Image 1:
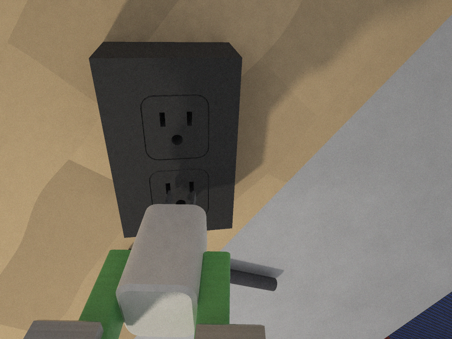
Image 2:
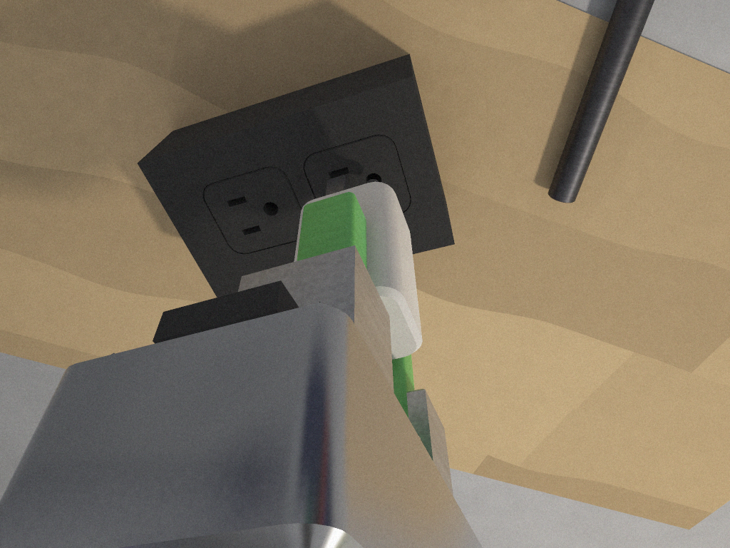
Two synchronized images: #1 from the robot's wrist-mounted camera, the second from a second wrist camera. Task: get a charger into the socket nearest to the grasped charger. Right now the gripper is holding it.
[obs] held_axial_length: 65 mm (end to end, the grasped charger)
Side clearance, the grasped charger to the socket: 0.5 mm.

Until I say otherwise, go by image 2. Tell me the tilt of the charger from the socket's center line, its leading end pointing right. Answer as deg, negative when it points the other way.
-4
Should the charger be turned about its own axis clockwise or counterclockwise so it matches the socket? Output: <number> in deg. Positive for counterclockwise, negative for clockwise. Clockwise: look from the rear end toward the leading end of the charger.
-2
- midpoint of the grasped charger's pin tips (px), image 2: (356, 188)
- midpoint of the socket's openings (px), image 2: (358, 185)
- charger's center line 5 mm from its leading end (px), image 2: (356, 197)
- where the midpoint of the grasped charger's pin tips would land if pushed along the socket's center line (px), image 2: (357, 181)
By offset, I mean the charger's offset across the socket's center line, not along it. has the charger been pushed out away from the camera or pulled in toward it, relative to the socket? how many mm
pulled in toward the camera, 1 mm
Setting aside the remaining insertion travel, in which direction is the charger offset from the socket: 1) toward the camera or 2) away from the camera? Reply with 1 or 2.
1
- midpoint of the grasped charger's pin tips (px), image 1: (183, 202)
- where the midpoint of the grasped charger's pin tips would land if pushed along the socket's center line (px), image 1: (182, 195)
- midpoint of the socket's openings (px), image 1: (180, 195)
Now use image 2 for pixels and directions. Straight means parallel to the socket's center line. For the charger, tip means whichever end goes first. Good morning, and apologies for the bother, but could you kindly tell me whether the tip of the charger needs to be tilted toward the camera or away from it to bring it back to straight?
Away
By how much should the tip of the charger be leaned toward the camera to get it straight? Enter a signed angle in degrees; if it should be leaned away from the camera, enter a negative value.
-10°
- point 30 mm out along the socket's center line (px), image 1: (182, 233)
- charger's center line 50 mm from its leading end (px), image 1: (165, 280)
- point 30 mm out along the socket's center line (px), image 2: (352, 225)
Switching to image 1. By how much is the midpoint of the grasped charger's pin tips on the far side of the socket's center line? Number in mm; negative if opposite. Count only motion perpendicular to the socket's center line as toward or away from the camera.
0
